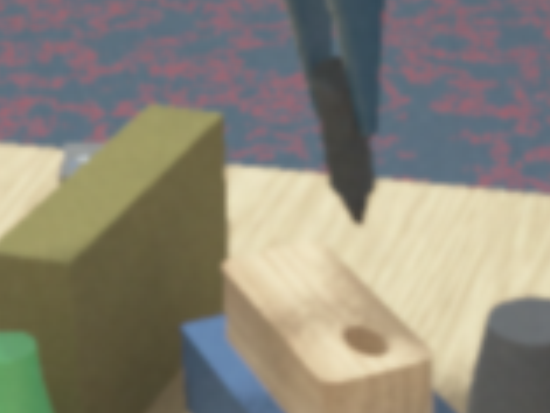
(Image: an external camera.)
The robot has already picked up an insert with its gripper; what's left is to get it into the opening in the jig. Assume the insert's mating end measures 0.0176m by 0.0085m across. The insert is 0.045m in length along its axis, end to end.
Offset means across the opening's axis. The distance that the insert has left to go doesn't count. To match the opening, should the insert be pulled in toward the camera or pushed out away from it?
Pulled in
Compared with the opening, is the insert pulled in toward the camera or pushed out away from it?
Pushed out
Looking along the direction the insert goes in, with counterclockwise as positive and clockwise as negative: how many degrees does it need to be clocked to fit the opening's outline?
17°
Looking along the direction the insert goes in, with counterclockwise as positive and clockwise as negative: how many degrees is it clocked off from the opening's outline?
-17°
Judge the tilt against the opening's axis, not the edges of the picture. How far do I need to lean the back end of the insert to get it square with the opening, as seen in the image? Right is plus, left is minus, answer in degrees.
7°
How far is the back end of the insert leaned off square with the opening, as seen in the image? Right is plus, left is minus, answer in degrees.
-7°
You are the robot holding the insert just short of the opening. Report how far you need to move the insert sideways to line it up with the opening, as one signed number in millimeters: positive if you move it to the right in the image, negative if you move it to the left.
+2 mm
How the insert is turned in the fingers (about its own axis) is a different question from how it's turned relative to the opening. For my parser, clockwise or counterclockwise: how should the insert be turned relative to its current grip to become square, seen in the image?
counterclockwise
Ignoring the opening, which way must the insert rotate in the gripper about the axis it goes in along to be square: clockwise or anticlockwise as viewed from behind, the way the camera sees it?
anticlockwise
